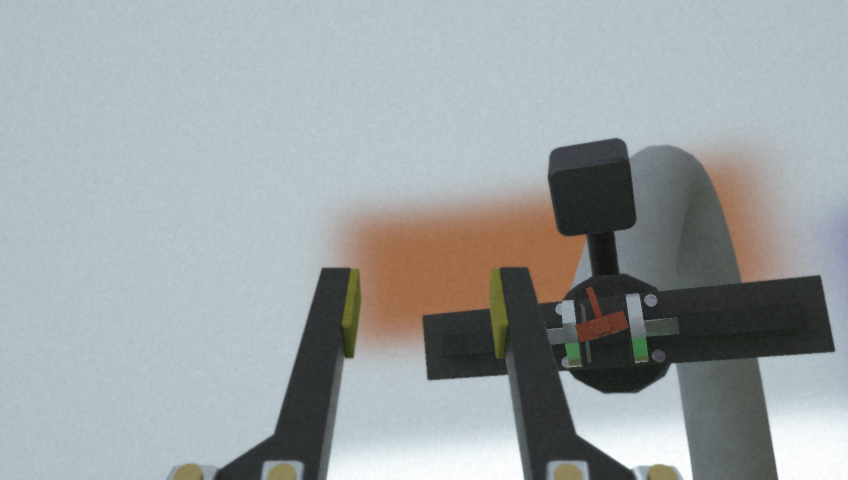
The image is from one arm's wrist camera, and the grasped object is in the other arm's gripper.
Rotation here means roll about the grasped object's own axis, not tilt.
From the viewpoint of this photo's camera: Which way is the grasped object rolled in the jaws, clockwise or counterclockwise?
counterclockwise
